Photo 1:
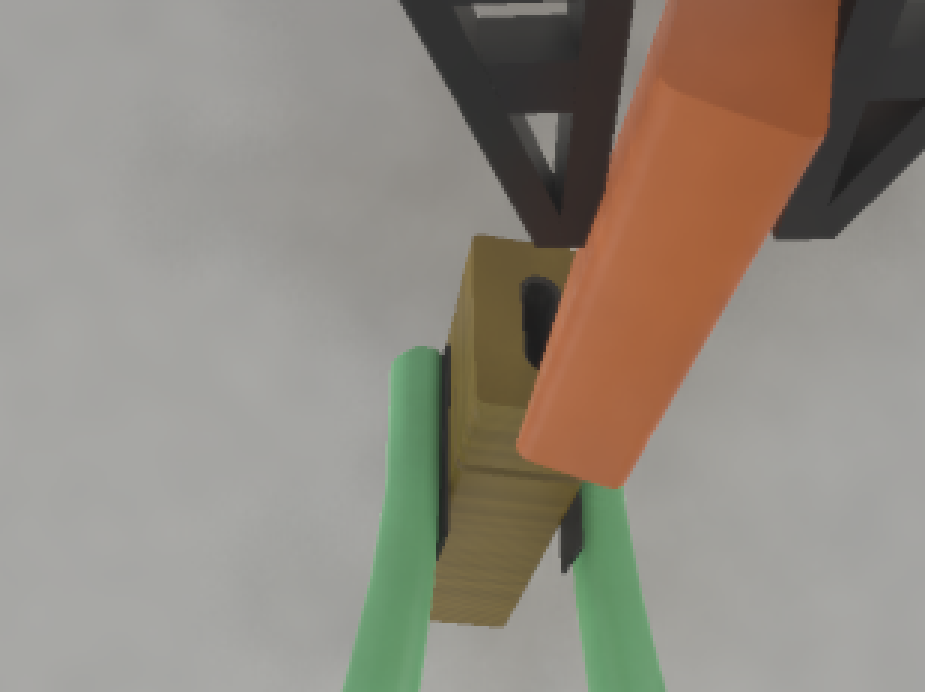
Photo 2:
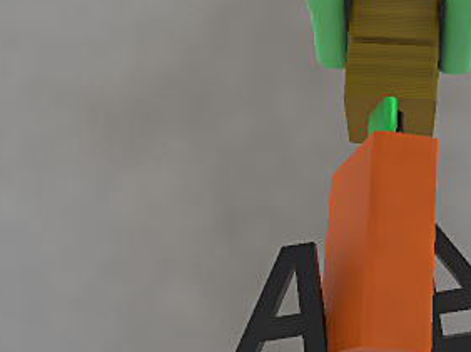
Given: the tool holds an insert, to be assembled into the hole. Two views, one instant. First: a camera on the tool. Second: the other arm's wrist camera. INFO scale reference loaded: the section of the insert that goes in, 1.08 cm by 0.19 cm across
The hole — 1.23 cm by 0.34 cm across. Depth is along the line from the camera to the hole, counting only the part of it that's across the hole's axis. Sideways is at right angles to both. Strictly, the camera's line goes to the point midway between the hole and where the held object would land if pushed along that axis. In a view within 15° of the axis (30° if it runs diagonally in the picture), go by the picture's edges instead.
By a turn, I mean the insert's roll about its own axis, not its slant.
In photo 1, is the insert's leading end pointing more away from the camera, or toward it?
Away
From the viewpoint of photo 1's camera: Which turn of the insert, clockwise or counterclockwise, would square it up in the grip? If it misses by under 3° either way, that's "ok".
Counterclockwise
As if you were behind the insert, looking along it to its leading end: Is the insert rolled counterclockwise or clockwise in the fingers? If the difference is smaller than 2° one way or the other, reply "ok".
Clockwise
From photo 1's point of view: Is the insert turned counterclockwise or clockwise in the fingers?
Clockwise
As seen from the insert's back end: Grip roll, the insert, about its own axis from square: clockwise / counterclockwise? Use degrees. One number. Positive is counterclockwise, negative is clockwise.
-16.3
